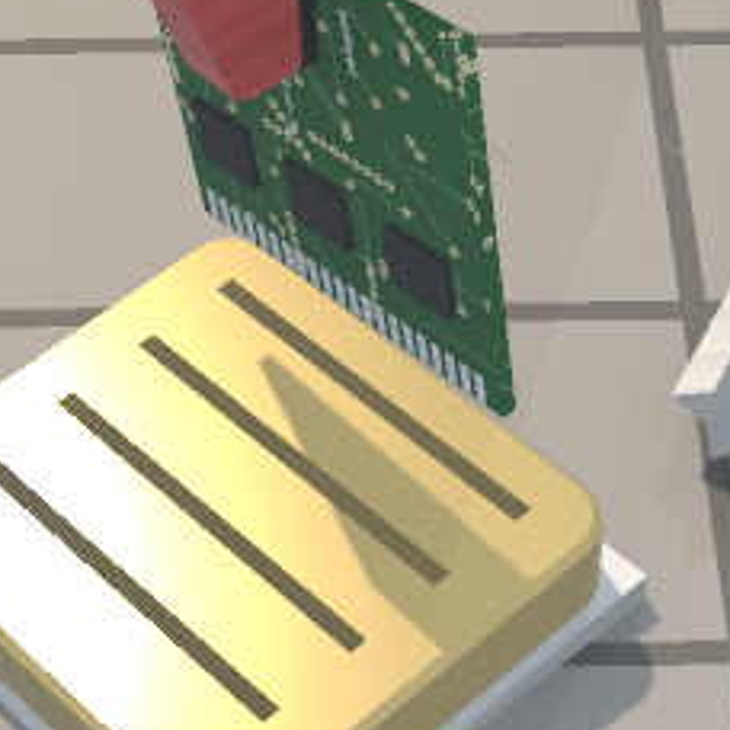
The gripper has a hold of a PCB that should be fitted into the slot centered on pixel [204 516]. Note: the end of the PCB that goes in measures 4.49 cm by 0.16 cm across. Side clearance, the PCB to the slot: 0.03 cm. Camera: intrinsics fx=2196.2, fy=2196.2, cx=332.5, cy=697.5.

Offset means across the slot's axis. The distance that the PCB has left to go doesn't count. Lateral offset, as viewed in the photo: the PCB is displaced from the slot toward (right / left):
Right
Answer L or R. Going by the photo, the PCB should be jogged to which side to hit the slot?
L
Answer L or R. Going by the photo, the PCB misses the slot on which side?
R
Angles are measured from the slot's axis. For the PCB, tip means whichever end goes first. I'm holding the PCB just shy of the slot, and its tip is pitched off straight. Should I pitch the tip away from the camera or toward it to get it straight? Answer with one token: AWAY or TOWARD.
AWAY
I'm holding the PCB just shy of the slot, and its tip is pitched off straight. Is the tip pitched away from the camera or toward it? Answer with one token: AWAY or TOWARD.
TOWARD
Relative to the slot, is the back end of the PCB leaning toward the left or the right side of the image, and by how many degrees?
Toward the left side, 4 degrees
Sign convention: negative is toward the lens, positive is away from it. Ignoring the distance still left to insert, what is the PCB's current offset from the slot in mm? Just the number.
12
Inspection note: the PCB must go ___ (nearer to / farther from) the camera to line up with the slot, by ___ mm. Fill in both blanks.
Nearer to, 12 mm
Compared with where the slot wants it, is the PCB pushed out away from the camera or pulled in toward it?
Pushed out
